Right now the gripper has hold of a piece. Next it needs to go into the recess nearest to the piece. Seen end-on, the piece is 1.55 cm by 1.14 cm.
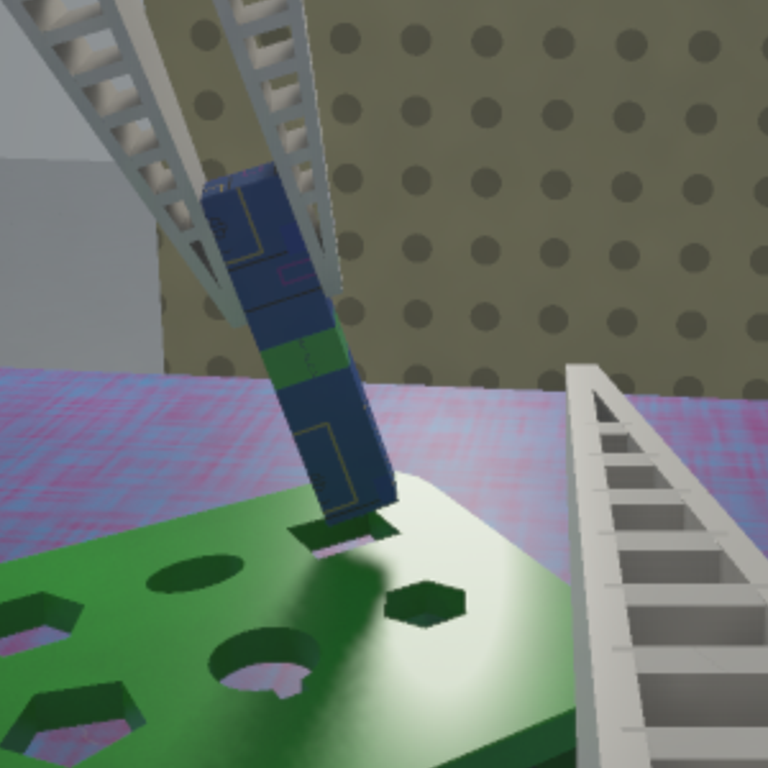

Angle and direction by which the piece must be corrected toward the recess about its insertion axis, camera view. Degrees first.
25° counterclockwise
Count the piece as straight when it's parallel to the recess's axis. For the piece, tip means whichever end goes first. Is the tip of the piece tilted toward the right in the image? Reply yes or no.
yes
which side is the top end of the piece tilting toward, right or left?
left
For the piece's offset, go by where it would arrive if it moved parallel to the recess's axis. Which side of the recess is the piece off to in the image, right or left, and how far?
Right, 4.0 mm
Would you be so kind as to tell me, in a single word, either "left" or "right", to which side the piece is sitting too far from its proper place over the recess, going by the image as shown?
right
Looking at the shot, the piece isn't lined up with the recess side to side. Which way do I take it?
Left
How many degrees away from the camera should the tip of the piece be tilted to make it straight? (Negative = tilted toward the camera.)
-5°
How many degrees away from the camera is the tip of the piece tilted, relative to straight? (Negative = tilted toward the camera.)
5°
